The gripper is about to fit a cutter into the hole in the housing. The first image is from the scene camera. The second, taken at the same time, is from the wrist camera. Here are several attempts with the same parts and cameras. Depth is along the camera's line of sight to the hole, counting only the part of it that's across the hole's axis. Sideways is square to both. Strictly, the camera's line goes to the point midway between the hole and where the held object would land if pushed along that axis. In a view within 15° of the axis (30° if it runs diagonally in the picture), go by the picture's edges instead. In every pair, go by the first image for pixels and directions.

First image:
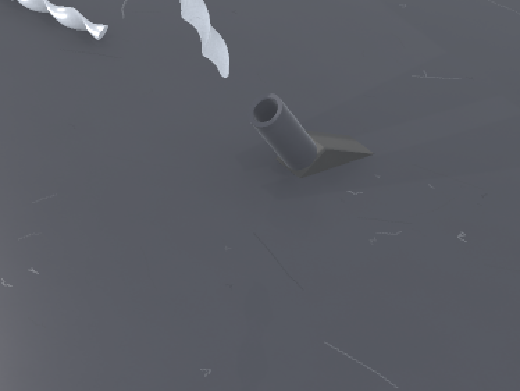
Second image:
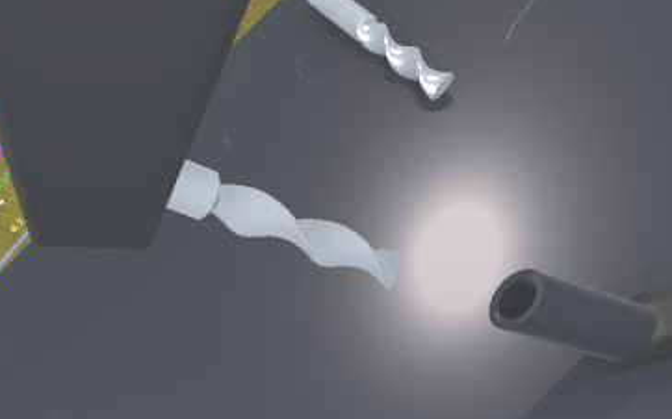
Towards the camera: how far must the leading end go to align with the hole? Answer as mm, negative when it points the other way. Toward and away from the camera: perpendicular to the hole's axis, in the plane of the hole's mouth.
0

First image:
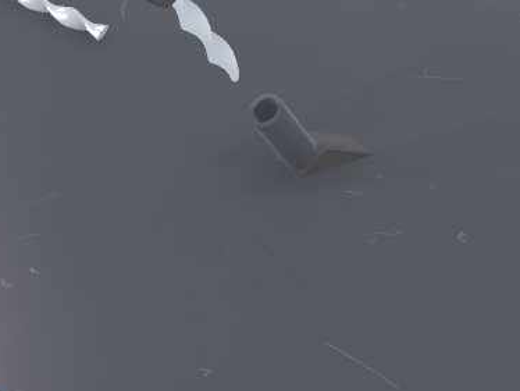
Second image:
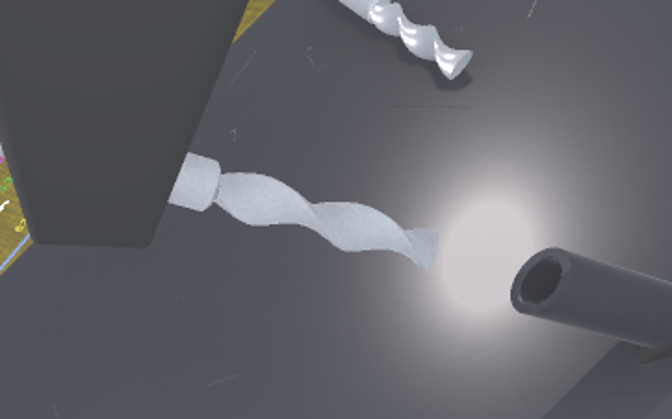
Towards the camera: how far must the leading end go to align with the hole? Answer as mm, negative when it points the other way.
0
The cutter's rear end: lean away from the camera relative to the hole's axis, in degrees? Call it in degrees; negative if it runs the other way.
0.0

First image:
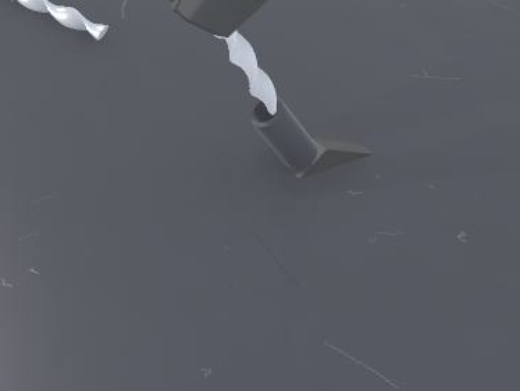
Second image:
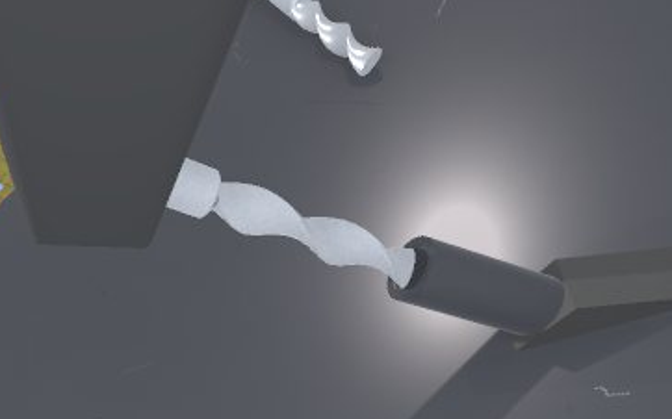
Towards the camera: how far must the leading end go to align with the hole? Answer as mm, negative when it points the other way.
-2

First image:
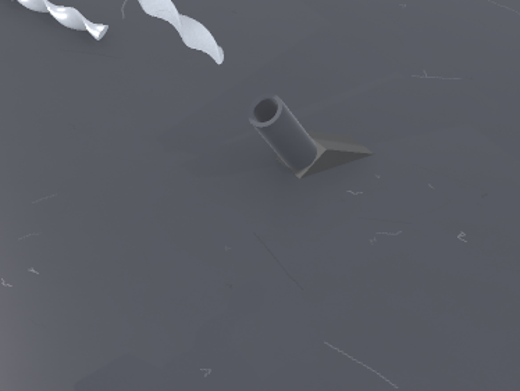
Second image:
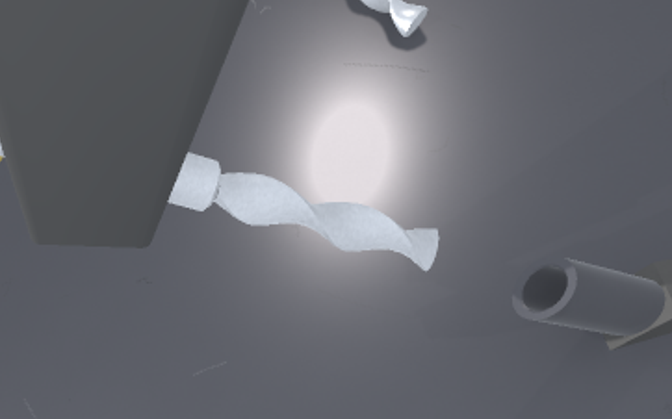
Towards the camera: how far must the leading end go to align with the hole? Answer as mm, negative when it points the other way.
3
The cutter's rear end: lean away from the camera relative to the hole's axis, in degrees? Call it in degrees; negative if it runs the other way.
10.5

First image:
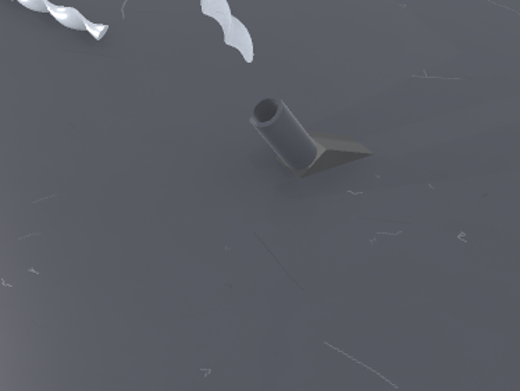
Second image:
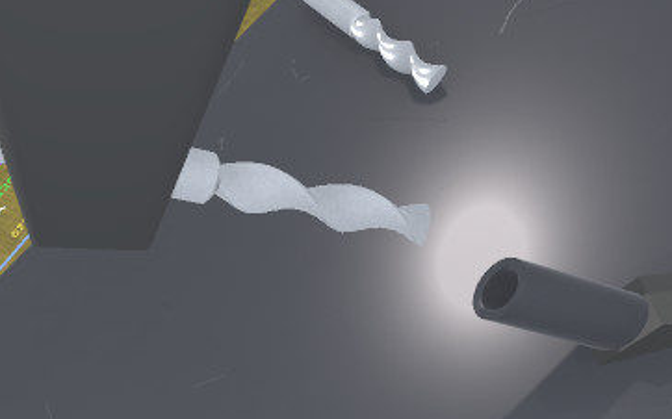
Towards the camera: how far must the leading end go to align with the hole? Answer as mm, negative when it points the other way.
2
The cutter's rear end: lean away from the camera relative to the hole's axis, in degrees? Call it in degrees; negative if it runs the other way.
-5.5

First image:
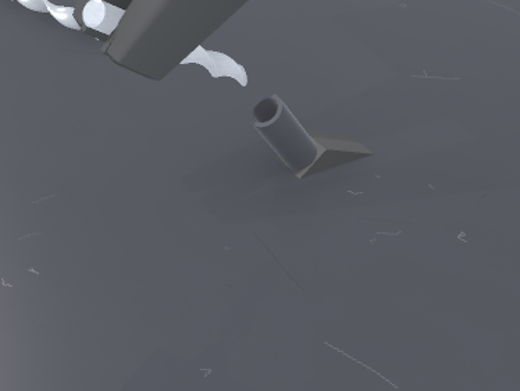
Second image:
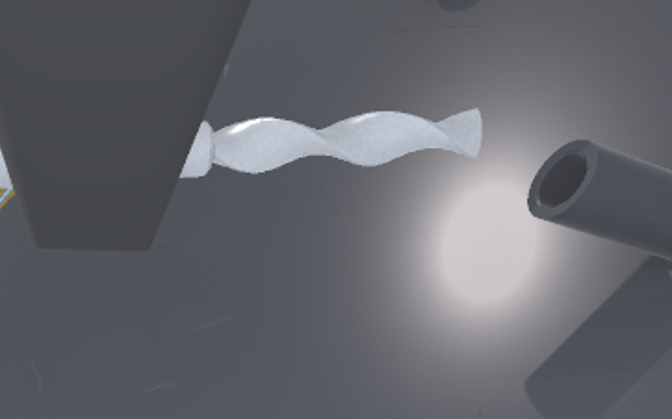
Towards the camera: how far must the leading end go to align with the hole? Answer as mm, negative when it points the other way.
2
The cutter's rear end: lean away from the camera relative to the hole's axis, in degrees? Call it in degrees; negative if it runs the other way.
-9.0
